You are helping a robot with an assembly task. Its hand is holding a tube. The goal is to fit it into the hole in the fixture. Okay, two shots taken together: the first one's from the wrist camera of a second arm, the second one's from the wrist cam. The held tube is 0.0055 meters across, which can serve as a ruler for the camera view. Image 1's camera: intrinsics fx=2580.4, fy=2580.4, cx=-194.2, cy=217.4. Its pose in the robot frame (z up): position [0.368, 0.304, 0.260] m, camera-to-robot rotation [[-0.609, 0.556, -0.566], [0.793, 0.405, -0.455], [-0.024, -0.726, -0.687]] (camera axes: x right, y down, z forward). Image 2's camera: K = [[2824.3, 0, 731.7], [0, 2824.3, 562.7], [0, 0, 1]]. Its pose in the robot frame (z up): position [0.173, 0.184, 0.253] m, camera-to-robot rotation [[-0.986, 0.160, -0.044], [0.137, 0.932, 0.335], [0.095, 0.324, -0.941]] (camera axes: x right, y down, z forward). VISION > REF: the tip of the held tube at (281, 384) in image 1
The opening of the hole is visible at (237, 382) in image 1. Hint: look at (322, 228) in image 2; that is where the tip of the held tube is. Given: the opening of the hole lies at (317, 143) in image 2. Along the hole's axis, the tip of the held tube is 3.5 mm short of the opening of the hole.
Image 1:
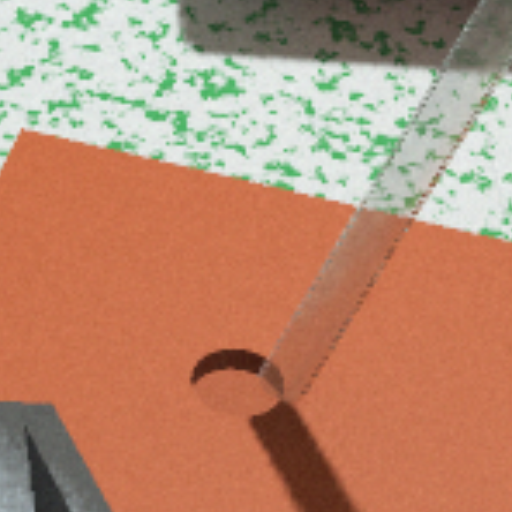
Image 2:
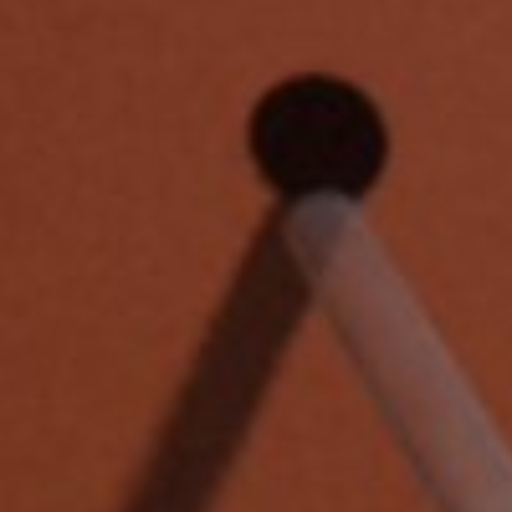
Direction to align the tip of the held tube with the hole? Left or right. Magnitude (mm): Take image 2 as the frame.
0.3 mm left
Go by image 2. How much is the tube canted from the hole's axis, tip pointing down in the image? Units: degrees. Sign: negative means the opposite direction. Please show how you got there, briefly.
Tip at (322, 228)
30 mm back along its center line: (432, 415)
If it were straight, that would be at (302, 333)
The difference has a component of 91.9 px down in the image
At about 15.66 px/mm, that's 91.9 / 15.66 = 5.9 mm
Its rear end leans asin(5.9 / 30) = 11° that way, so its tip points up in the image
So: -11
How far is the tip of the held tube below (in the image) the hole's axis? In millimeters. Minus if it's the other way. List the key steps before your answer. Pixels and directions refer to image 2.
Tip at (322, 228), hole at (317, 143)
Gap along the axis ≈ 3.5 mm
Pushed straight in, it lands at (324, 218)
Its miss has a component of 75.0 px down in the image
Scale that way ≈ 13.77 px/mm
Offset = 75.0 / 13.77 = 5.4 mm
So: 5.4
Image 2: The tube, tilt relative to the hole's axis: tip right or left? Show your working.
Tip at (322, 228)
30 mm back along its center line: (432, 415)
If it were straight, that would be at (302, 333)
The difference has a component of 125.8 px right
At about 16.29 px/mm, that's 125.8 / 16.29 = 7.7 mm
Its rear end leans asin(7.7 / 30) = 15° that way, so its tip points left
So: Left
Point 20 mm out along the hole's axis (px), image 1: (255, 252)
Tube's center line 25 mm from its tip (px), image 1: (382, 218)
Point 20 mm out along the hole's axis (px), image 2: (303, 200)
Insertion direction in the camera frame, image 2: [-0.10, -0.32, 0.94]
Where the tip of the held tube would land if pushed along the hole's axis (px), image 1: (278, 406)
